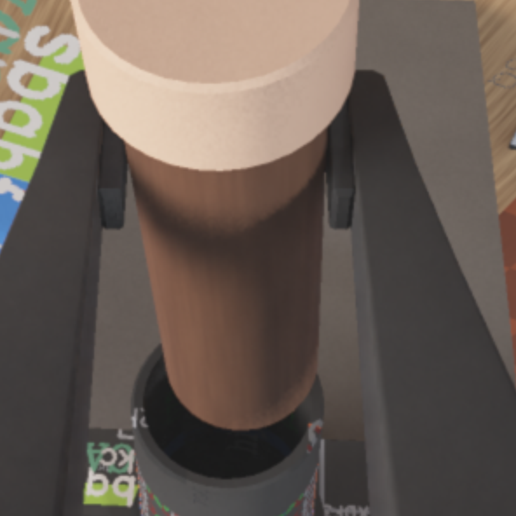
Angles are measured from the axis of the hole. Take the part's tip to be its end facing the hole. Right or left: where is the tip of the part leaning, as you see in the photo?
right

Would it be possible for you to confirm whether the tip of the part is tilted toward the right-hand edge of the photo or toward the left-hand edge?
It is tilted toward the right-hand edge.

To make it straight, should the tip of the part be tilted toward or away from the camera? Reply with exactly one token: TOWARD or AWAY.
TOWARD

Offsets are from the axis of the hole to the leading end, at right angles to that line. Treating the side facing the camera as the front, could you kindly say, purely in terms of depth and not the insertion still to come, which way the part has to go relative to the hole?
Toward the front

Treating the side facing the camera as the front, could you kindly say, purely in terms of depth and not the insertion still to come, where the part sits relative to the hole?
Behind it

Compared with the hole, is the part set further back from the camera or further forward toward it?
Further back

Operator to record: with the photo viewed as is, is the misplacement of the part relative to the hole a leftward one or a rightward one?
Rightward

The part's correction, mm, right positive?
-2 mm
